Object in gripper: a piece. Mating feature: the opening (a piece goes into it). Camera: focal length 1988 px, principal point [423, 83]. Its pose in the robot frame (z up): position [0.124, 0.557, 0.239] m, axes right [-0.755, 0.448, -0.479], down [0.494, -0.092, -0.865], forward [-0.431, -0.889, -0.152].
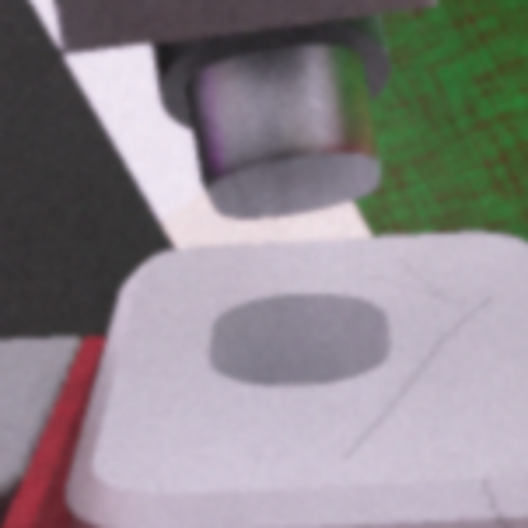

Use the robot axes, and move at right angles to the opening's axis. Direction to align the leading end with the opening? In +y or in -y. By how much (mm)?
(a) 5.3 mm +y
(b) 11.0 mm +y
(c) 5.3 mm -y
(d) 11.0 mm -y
c
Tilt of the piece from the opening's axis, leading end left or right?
right
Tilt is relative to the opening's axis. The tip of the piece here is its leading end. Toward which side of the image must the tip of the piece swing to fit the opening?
Left
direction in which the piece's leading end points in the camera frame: [0.19, 0.95, -0.26]
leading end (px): [295, 188]
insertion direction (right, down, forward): [0.03, 0.97, 0.24]
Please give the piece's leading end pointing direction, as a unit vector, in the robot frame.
[0.44, 0.23, -0.87]
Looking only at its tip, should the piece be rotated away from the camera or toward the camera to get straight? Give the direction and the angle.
Away from the camera, 30°
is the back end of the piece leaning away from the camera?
yes
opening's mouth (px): [300, 337]
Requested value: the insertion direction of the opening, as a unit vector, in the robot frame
[0.36, -0.29, -0.89]
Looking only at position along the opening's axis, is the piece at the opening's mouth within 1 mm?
no
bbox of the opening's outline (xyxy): [208, 293, 391, 386]
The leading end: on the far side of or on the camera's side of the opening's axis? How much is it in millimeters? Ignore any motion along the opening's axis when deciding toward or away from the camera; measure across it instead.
camera's side, 6.0 mm
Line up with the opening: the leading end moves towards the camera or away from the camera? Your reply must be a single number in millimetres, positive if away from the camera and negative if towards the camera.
6.0
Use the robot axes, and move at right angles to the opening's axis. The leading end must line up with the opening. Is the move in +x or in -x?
-x
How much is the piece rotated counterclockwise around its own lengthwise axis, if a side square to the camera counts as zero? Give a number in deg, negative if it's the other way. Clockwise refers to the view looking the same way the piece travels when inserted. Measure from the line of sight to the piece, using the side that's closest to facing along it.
-1
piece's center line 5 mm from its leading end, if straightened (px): [291, 107]
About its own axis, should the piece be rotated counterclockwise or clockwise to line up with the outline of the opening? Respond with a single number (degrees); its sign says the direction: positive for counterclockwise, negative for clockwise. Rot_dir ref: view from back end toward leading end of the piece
0
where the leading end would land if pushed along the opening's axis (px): [303, 372]
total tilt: 30°
